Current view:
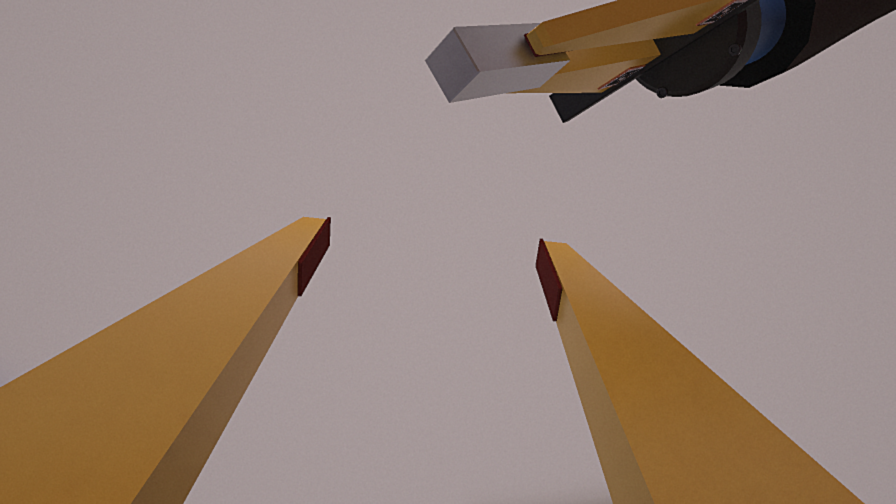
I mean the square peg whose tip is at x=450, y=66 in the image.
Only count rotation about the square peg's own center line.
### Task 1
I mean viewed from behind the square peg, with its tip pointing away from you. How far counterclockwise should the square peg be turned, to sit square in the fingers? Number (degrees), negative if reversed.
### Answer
+5
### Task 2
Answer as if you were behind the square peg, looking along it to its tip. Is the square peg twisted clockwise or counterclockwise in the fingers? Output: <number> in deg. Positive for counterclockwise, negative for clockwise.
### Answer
-5
